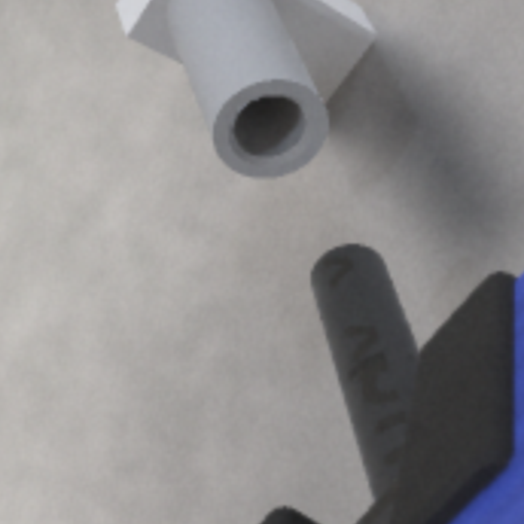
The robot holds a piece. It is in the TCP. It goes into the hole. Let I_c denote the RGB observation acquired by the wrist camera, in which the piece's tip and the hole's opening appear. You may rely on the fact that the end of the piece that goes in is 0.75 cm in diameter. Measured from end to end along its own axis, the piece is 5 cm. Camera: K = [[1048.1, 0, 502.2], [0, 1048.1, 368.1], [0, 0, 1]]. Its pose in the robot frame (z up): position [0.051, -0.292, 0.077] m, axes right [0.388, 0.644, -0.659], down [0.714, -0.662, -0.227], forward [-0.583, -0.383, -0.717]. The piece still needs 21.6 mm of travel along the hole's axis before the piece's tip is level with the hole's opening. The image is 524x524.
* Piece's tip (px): [349, 276]
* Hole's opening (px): [271, 131]
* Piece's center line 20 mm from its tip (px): [395, 413]
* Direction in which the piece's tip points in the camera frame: [-0.30, -0.63, 0.72]
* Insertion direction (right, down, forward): [-0.39, -0.71, 0.58]
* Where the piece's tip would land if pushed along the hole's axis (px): [288, 144]
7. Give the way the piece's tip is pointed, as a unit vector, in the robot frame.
[-0.98, -0.05, -0.18]
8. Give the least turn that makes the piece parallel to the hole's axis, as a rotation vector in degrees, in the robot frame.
[0, 10, -3]
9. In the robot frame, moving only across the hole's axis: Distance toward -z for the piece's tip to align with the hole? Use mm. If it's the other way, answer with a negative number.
-3
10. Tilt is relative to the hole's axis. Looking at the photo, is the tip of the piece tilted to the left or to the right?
To the right.
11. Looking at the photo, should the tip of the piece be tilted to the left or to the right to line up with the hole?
To the left.
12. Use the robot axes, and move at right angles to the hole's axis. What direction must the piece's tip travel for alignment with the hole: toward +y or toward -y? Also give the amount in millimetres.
+y, 1 mm
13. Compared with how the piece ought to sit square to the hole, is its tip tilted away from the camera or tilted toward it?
Away from the camera
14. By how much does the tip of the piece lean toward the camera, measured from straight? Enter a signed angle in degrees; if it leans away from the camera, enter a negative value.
-10°
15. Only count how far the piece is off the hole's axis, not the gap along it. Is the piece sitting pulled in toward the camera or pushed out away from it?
Pushed out away from the camera, 2 mm.
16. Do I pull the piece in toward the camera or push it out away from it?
Pull it in toward the camera, 2 mm.
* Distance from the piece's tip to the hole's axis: 3 mm
